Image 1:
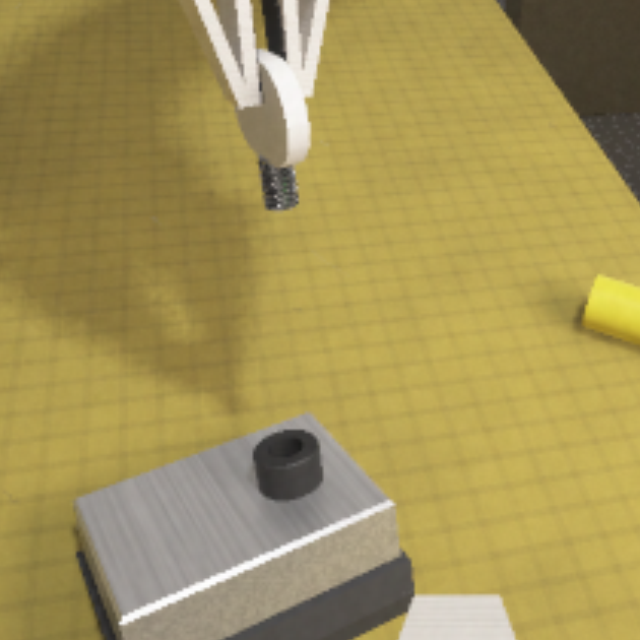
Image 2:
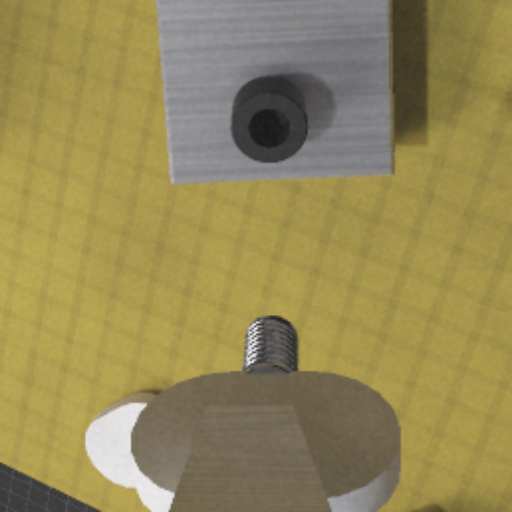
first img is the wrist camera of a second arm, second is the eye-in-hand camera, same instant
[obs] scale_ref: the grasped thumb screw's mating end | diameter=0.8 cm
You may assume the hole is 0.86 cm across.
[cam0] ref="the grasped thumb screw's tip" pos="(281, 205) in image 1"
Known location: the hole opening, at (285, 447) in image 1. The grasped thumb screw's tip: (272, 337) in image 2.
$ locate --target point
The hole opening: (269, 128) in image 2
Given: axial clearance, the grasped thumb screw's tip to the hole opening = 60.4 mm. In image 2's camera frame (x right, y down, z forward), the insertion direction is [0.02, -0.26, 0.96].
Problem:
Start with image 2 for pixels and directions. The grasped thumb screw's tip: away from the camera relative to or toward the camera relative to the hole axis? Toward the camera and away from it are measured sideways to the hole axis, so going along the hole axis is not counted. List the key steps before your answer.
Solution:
Image 2: tip at (272, 337), hole at (269, 128)
Image 1: tip at (281, 205), hole at (285, 447)
Let g be the gap along the axis, d the offset away from image 2's camera, and s the offset to the right in image 2
s ≈ 0.5 mm
In image 2 it looks 30.5 mm out along the axis: 0.39 g + 0.92 d = 30.5
In image 1 it looks 52.0 mm out along the axis: 0.84 g + 0.14 d + 0.52 s = 52.0
Solving: g = 60.3 mm, d = 7.6 mm
Final answer: away

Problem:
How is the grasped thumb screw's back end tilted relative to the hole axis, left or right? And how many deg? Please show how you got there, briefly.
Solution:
Tip at (272, 337)
10 mm back along its center line: (269, 380)
If it were straight, that would be at (272, 381)
The difference has a component of 2.6 px left
At about 7.29 px/mm, that's 2.6 / 7.29 = 0.4 mm
Its back end leans asin(0.4 / 10) = 2° that way, so its tip points right
Final answer: left, 2°

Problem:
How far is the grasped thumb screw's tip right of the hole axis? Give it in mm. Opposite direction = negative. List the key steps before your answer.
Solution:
Tip at (272, 337), hole at (269, 128)
Gap along the axis ≈ 60.4 mm
Pushed straight in, it lands at (271, 161)
Its miss has a component of 2.2 px right
Scale that way ≈ 4.86 px/mm
Offset = 2.2 / 4.86 = 0.5 mm
Final answer: 0.5
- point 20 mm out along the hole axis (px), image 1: (274, 374)
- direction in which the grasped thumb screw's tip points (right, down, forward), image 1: [0.07, 0.93, 0.36]
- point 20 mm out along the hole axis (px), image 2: (269, 170)
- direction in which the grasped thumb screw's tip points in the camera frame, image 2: [0.05, -0.25, 0.97]
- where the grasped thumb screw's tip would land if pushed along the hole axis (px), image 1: (314, 436)

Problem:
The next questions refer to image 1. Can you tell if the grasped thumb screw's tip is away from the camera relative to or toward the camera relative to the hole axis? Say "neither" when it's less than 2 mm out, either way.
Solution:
away

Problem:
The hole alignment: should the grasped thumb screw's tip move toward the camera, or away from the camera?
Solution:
toward
